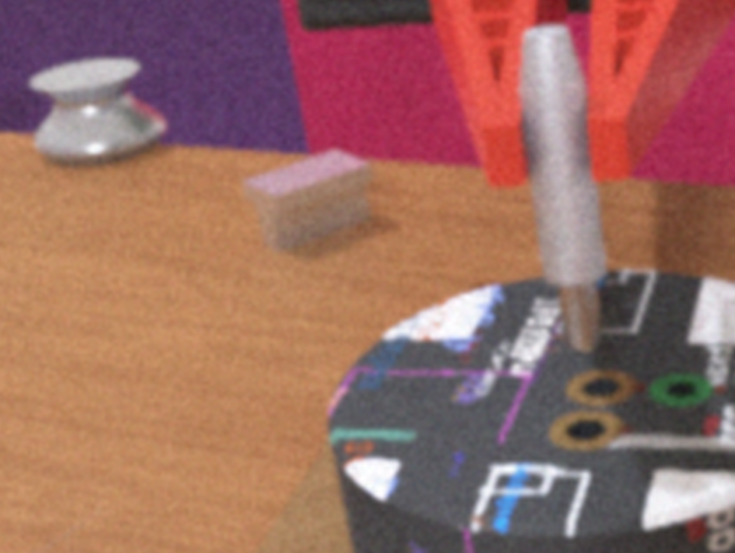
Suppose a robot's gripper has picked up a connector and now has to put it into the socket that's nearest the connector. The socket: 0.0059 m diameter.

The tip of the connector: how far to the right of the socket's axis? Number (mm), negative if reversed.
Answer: +0.7
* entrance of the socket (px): [586, 430]
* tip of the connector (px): [583, 345]
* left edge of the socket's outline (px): [565, 432]
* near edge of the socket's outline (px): [587, 441]
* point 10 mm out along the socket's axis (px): [580, 368]
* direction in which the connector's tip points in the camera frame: [0.10, 0.88, 0.47]
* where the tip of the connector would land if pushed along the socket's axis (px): [590, 424]
